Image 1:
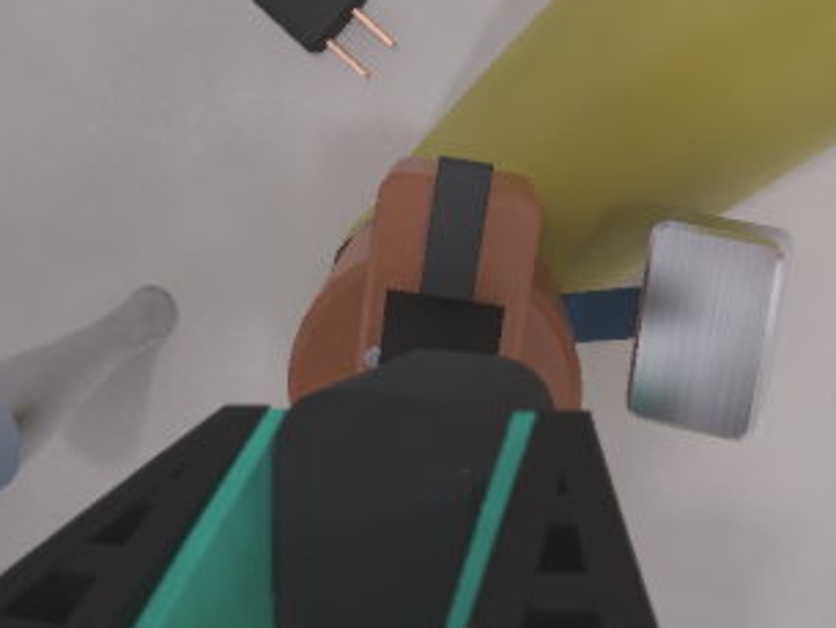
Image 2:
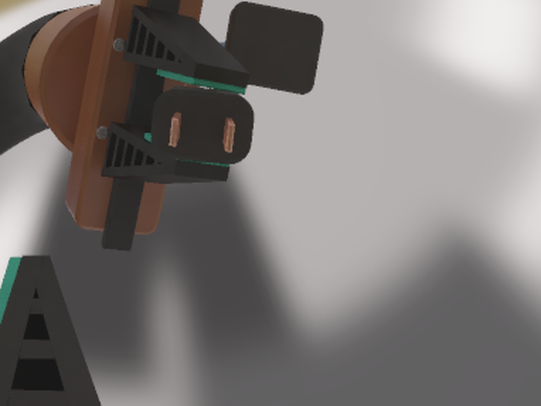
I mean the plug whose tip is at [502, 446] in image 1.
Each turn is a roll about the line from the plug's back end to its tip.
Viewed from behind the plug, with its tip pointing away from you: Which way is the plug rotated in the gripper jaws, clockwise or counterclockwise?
clockwise
